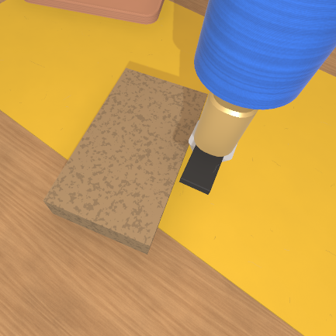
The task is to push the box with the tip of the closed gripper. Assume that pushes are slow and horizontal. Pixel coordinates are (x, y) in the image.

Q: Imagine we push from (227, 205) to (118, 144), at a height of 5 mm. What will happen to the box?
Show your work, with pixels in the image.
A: In the image, it goes mostly left.
The center of mass is at (135, 149). Projected to the push's height, it's at (135, 155).
The push's line passes through the center of mass.
Pushing left, through the center of mass, slides it with almost no turn.
Answer: It slides along with almost no turn.
